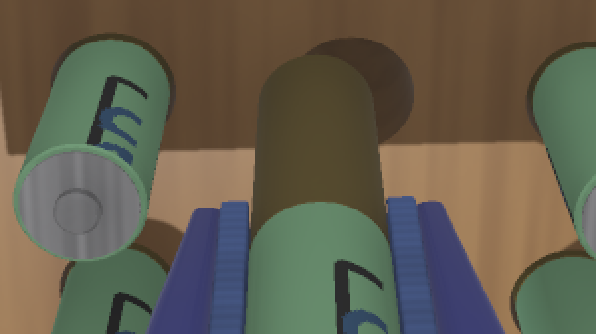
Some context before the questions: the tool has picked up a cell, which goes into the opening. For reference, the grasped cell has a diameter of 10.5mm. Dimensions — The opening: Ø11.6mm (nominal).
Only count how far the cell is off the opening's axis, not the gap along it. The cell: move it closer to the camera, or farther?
Closer
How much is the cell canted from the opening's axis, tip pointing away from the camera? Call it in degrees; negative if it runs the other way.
0
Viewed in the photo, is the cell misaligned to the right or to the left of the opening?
Left
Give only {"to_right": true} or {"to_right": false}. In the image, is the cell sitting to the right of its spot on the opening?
{"to_right": false}
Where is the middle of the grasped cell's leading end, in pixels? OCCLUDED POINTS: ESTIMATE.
[316, 104]
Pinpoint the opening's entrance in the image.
[350, 94]
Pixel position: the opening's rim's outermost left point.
[287, 97]
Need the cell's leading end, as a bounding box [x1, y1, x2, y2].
[261, 55, 371, 153]
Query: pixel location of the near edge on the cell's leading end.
[313, 55]
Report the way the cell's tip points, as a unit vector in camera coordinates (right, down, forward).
[0.02, -0.31, 0.95]
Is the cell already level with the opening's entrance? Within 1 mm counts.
yes
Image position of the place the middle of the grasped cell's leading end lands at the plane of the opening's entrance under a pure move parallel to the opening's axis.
[316, 104]
